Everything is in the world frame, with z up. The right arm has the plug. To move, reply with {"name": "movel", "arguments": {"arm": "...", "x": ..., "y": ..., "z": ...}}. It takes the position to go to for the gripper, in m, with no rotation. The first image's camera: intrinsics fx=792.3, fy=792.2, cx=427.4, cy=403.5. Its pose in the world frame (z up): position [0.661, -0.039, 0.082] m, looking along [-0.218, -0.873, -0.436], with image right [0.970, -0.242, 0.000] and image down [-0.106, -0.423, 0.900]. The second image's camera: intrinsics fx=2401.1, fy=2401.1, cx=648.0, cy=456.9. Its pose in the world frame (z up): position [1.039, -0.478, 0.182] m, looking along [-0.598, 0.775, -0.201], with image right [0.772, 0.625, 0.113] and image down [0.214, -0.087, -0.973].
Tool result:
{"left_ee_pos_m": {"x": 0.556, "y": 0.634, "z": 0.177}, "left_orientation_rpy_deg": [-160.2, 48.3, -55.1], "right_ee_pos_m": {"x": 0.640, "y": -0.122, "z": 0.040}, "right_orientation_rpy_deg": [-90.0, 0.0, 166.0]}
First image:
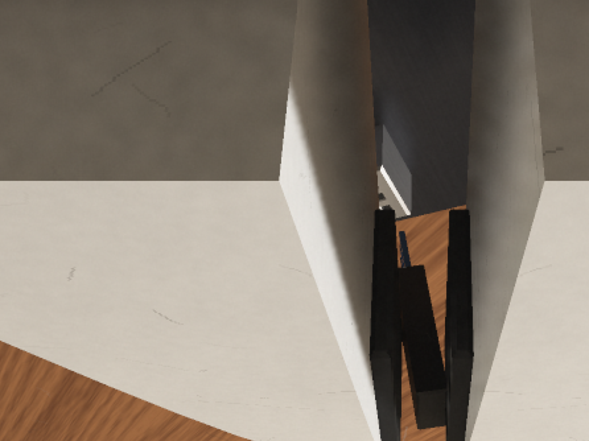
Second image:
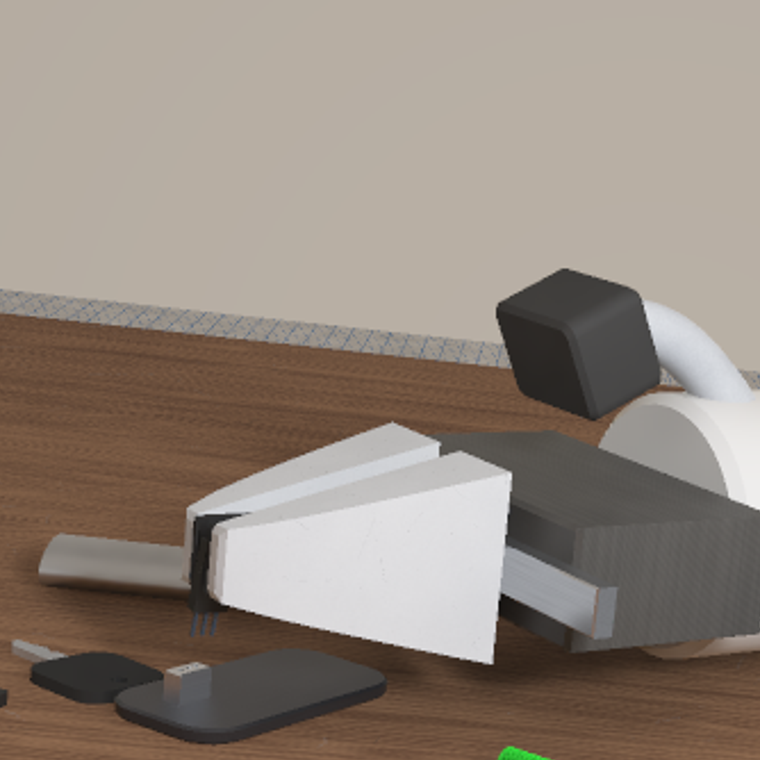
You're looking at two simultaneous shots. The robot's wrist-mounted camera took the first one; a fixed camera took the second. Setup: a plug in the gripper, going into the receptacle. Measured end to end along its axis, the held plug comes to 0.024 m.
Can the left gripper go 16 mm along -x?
{"name": "movel", "arguments": {"arm": "left", "x": 0.540, "y": 0.634, "z": 0.177}}
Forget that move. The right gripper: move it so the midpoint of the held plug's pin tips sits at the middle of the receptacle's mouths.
{"name": "movel", "arguments": {"arm": "right", "x": 0.637, "y": -0.122, "z": 0.031}}
